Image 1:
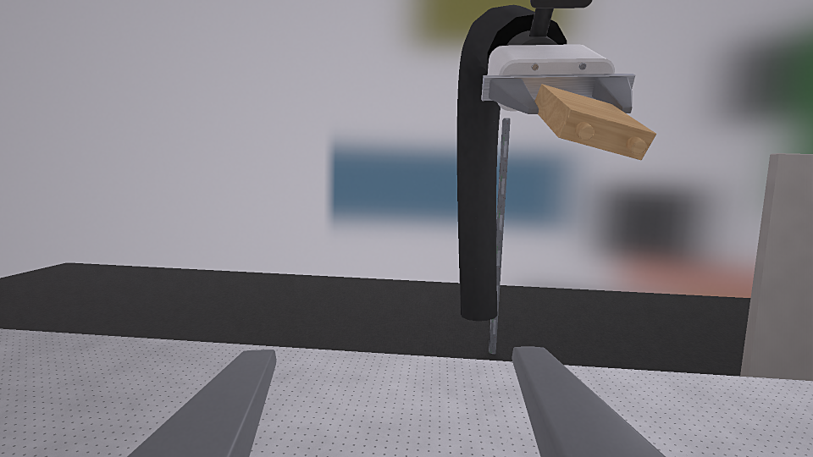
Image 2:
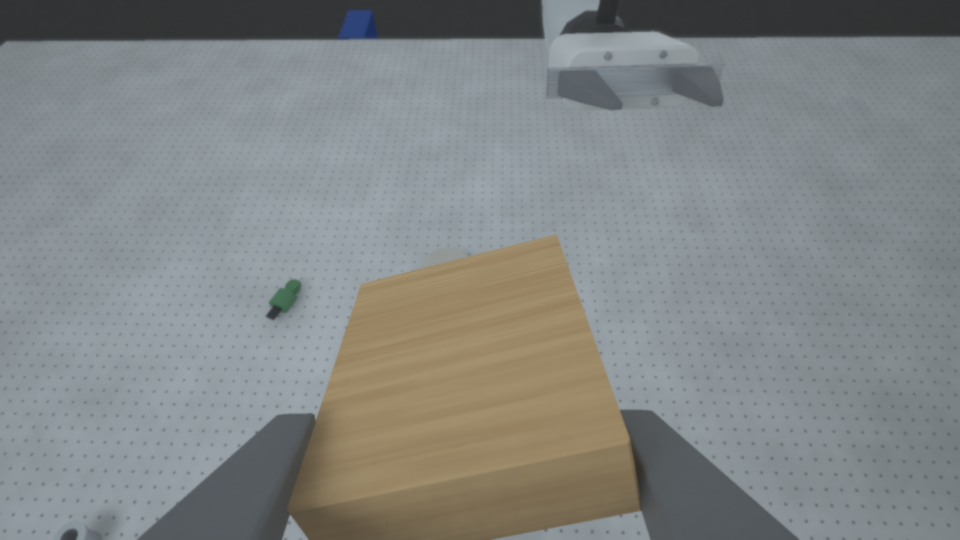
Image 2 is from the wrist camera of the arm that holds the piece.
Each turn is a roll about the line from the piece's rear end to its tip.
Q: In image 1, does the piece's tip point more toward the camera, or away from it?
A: Toward
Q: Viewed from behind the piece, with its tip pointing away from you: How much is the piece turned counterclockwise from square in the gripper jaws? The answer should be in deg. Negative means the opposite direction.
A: 16
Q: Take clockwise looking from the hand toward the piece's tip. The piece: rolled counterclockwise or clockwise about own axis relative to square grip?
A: Counterclockwise
